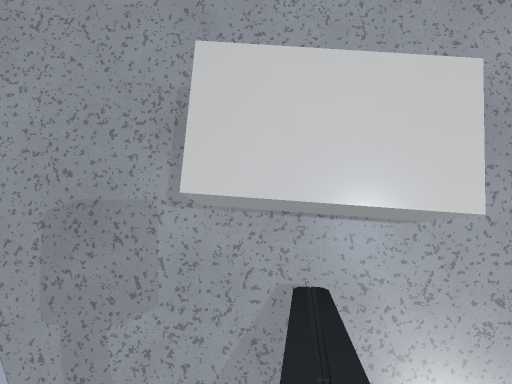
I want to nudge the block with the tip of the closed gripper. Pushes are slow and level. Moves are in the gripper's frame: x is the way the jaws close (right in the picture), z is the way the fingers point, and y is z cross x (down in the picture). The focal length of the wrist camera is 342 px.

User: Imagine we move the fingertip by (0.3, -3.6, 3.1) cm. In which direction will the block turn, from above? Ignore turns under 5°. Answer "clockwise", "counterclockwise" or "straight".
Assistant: straight
